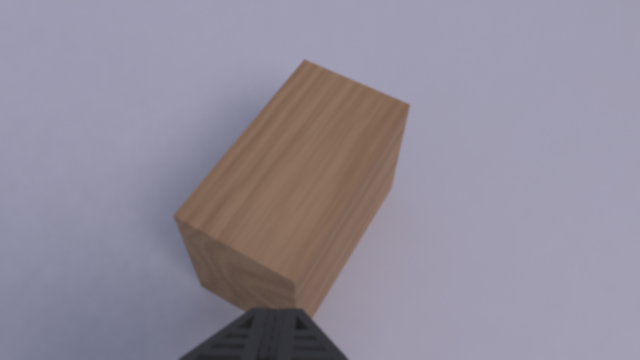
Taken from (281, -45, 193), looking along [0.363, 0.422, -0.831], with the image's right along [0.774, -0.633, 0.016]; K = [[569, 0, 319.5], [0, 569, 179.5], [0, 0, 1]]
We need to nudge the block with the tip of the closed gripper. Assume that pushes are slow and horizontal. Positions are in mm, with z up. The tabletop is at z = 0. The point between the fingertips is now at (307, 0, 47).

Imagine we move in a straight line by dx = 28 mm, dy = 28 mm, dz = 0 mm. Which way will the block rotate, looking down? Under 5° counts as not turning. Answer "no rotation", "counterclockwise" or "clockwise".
no rotation

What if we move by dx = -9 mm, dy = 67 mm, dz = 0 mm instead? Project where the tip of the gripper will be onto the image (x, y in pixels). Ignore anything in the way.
(121, 176)

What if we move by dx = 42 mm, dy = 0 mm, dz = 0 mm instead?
(392, 236)

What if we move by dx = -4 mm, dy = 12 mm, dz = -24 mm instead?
(246, 330)

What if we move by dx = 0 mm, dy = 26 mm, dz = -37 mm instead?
(236, 305)

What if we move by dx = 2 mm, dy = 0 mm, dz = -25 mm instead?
(287, 347)

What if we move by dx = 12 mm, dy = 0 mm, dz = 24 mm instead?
(312, 258)

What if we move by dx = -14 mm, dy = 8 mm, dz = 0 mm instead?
(214, 334)

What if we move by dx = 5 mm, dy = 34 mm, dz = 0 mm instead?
(222, 226)
